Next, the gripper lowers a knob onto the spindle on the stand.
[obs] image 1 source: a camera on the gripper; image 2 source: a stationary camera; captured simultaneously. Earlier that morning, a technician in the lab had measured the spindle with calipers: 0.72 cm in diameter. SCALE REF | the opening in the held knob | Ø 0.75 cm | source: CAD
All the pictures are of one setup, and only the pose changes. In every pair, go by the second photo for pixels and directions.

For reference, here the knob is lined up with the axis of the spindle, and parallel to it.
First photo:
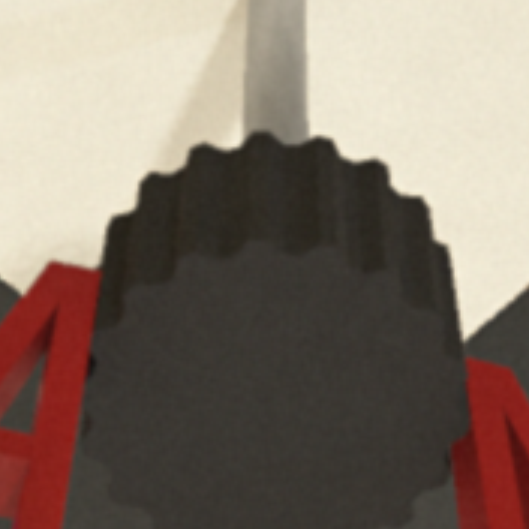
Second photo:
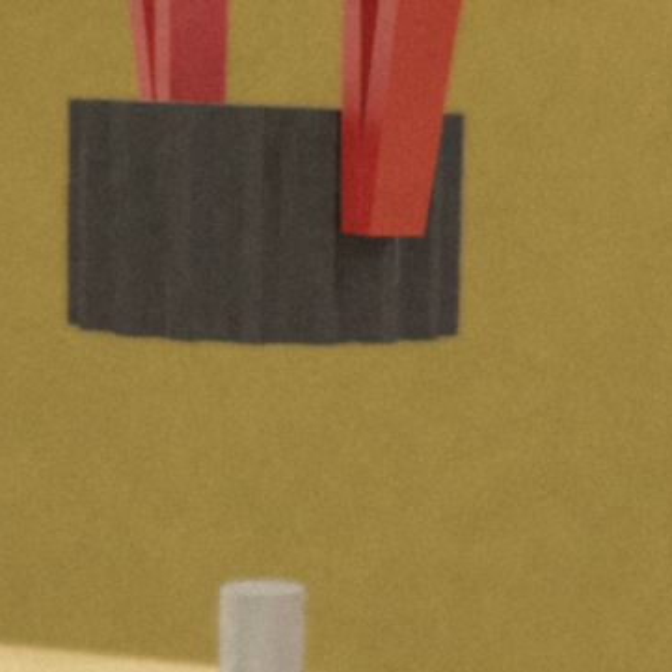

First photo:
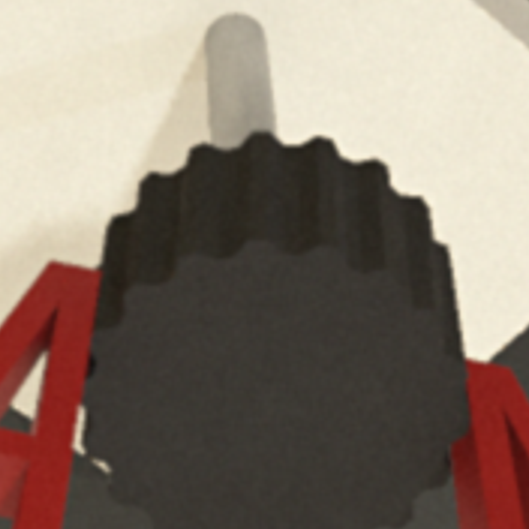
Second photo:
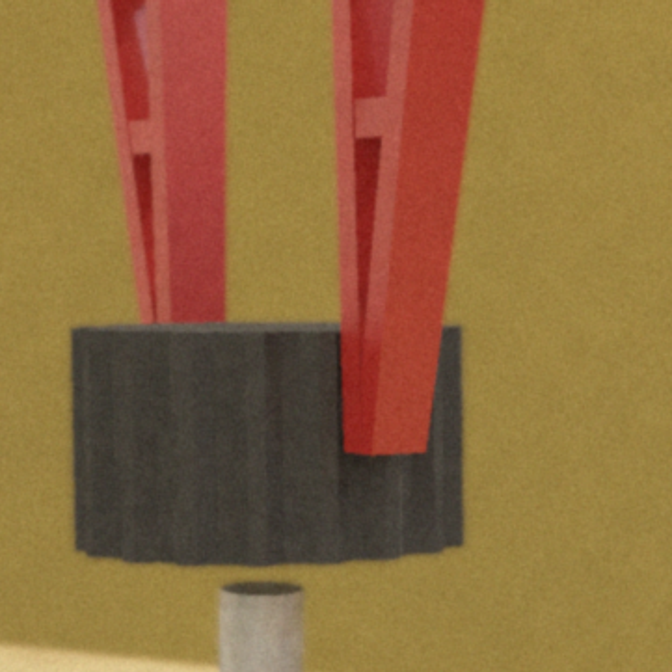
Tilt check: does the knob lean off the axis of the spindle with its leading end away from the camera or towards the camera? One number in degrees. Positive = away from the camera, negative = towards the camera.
-3
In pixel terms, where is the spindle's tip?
(262, 588)
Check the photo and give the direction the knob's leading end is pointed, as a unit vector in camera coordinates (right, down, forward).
[0.00, 1.00, 0.07]

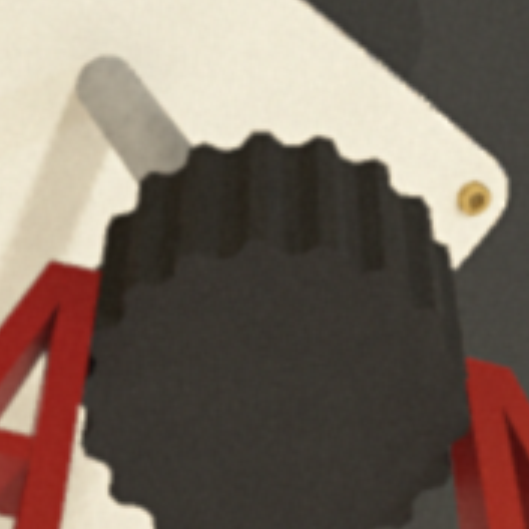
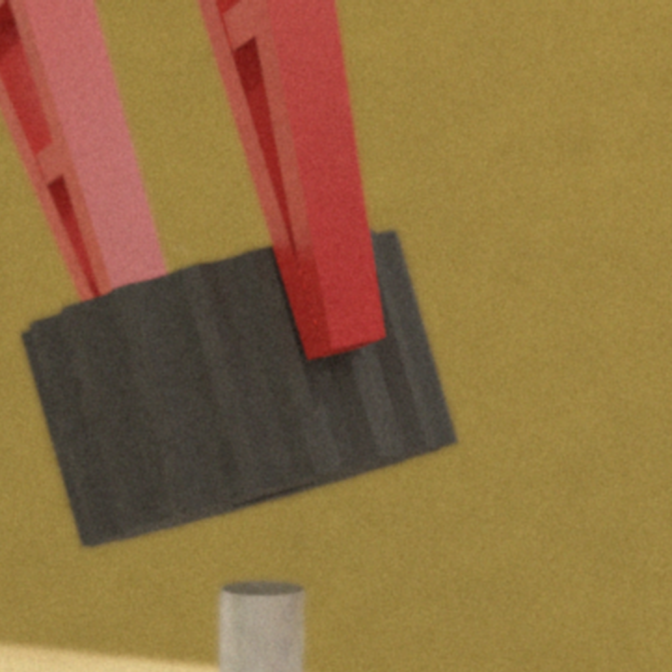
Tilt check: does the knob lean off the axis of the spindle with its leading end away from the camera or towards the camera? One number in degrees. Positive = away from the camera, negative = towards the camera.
-11
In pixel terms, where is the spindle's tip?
(262, 588)
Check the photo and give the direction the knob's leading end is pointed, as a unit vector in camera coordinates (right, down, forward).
[0.28, 0.96, 0.00]
